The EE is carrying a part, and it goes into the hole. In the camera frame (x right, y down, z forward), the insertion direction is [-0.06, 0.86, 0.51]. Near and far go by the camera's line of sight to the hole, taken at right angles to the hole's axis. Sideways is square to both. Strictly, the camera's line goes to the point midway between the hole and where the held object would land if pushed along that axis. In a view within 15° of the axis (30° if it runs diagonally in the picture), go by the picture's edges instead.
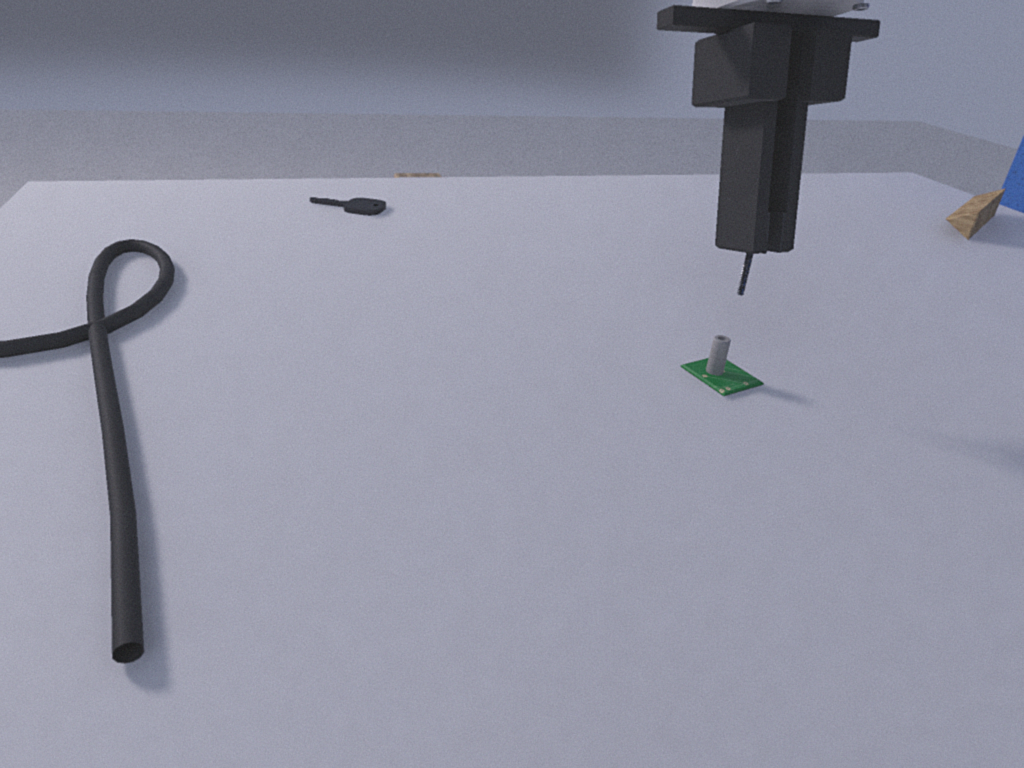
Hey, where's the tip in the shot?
[740, 294]
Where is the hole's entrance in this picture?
[722, 338]
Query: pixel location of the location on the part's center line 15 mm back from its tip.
[748, 258]
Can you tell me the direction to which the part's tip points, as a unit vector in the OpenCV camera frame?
[-0.05, 0.85, 0.53]
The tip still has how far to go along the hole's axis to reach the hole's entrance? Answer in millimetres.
20.6 mm
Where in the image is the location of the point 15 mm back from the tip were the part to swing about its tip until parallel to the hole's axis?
[748, 258]
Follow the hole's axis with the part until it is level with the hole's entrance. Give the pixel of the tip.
[728, 340]
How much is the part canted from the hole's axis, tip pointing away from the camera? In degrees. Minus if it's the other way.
1
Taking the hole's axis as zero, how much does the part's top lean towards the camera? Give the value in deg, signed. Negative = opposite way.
1
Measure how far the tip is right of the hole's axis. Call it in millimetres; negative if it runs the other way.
2.6
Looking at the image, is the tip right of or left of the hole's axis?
right
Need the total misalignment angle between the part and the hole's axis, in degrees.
1°
